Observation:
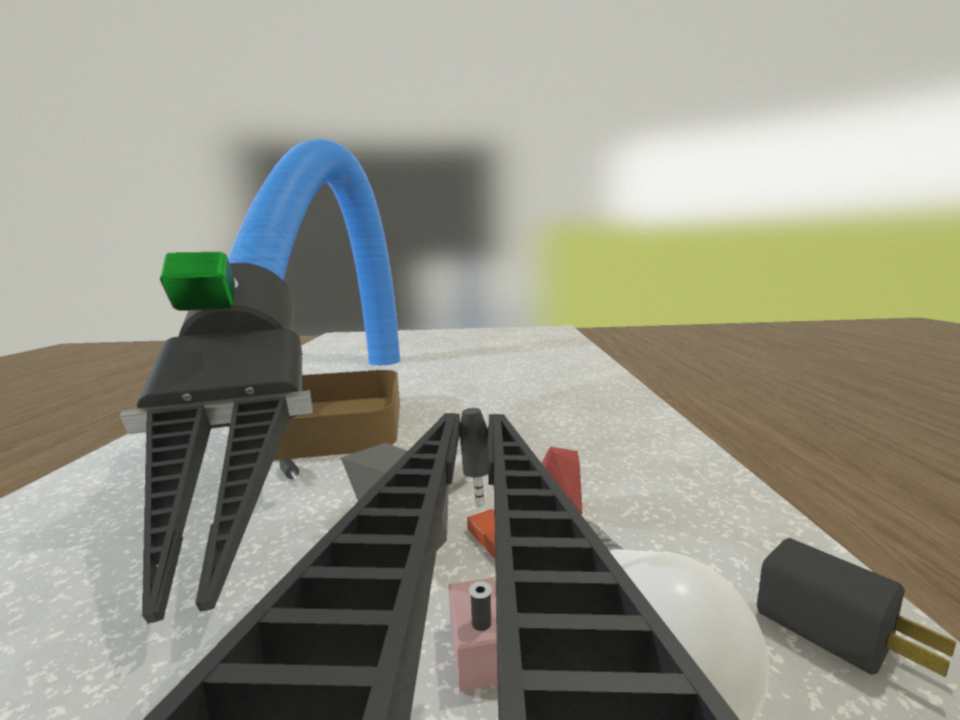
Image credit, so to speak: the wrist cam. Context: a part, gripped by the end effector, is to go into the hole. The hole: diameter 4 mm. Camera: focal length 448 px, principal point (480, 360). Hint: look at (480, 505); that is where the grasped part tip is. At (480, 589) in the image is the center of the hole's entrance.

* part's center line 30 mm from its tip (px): (473, 429)
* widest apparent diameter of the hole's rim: 11 px
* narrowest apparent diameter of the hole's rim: 8 px
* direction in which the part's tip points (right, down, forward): [0.09, 0.97, 0.21]
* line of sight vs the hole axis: 50 degrees
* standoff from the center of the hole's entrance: 32.4 mm
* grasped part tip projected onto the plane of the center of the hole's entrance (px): (483, 581)

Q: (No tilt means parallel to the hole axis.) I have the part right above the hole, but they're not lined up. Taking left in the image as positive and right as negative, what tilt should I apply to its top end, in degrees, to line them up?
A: -3°

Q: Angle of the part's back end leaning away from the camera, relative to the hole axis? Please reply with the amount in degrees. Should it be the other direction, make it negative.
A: 1

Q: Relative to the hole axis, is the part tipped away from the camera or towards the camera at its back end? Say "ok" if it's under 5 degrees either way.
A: ok

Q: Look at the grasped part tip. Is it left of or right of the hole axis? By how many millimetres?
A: right, 1.2 mm

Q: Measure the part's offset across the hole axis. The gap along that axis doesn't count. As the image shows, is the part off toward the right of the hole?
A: Yes

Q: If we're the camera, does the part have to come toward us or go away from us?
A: toward us

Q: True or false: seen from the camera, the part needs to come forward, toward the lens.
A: True
